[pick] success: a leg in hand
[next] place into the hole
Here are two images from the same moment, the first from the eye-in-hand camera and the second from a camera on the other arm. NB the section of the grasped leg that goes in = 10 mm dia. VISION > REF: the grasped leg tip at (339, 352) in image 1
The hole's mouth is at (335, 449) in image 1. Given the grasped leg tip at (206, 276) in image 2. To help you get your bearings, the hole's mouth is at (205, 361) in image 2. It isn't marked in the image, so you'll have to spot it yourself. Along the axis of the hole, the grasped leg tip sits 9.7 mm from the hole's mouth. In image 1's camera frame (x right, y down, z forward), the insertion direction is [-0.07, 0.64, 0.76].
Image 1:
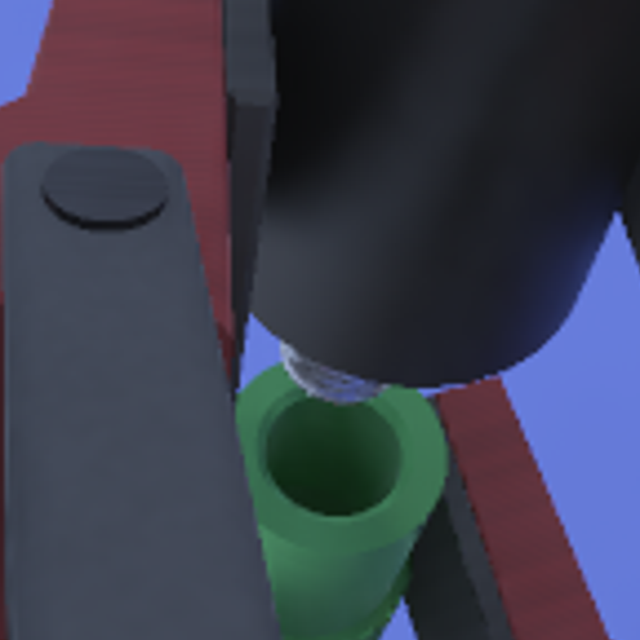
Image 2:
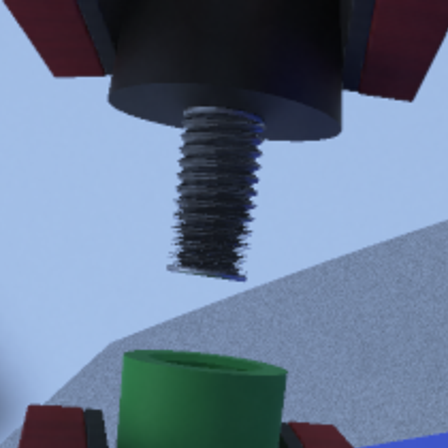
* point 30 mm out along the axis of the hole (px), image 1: (404, 251)
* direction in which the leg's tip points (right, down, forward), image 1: [-0.12, 0.63, 0.76]
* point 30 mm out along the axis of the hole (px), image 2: (223, 102)
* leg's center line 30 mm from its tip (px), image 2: (231, 35)
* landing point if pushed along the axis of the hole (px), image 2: (199, 356)
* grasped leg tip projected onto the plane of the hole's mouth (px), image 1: (321, 408)

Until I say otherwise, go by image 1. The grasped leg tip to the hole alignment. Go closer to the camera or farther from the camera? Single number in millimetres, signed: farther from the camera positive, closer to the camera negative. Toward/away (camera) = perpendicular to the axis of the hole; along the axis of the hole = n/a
-3.3

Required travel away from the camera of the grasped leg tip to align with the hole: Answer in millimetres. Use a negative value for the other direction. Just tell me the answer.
-3.3

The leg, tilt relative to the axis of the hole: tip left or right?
left

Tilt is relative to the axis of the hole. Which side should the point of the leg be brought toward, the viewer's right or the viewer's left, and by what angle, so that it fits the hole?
The viewer's right, 3°

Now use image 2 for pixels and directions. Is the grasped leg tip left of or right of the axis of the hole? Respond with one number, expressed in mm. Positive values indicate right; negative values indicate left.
-0.8

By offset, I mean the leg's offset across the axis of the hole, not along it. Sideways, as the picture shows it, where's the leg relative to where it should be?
Too far left
